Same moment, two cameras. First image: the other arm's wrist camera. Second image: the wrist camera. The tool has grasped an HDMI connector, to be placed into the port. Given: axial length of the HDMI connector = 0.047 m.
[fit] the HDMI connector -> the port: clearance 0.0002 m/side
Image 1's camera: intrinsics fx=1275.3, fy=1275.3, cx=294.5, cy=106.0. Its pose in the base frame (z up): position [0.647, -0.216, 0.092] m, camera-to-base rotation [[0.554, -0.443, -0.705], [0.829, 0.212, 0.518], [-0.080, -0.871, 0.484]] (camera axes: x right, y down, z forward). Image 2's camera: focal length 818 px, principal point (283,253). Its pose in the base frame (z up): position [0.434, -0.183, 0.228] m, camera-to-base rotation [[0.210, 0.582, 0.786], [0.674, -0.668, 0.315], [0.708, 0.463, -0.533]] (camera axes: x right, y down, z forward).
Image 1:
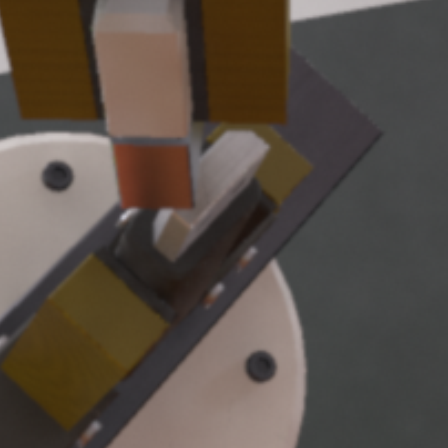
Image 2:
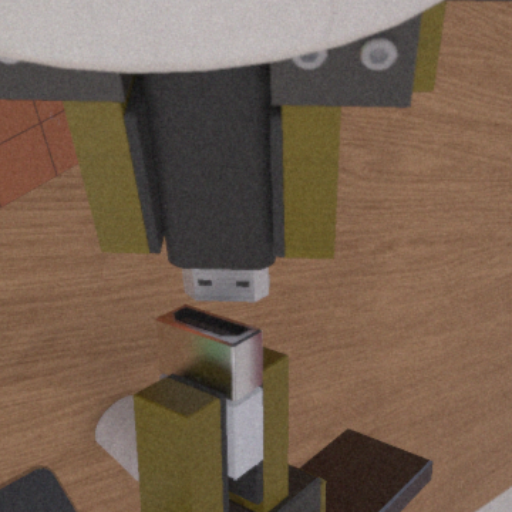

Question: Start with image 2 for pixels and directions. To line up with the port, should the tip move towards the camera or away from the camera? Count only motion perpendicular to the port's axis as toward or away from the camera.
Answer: Towards
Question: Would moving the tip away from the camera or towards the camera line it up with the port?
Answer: Towards
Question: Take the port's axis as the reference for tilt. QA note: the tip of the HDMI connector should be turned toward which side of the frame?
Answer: Left
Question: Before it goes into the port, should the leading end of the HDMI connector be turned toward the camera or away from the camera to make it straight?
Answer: toward
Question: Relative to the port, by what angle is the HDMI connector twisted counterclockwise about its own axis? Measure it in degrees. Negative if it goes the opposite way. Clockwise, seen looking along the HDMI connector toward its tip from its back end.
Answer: 33.6
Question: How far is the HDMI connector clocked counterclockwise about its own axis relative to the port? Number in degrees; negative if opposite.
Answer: 33.6
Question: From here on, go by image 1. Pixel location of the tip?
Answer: (215,172)
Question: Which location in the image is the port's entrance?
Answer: (165,147)
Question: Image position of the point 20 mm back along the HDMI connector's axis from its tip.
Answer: (175,248)
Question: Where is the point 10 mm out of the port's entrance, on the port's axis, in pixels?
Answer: (171,208)
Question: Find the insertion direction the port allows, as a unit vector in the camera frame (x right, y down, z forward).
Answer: [0.00, -0.69, -0.72]
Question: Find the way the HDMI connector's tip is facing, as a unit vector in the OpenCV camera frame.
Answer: [0.29, -0.50, -0.82]
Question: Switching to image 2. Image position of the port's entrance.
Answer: (208,322)
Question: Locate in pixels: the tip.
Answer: (226,292)
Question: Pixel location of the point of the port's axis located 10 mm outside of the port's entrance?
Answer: (206,265)
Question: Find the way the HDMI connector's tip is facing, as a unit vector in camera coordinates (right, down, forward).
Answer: [0.02, 0.76, 0.65]
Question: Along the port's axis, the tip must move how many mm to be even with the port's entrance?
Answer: 3 mm
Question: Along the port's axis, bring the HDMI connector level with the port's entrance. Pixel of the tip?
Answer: (227,312)
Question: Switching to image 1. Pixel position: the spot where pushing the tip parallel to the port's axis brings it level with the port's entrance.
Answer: (214,150)
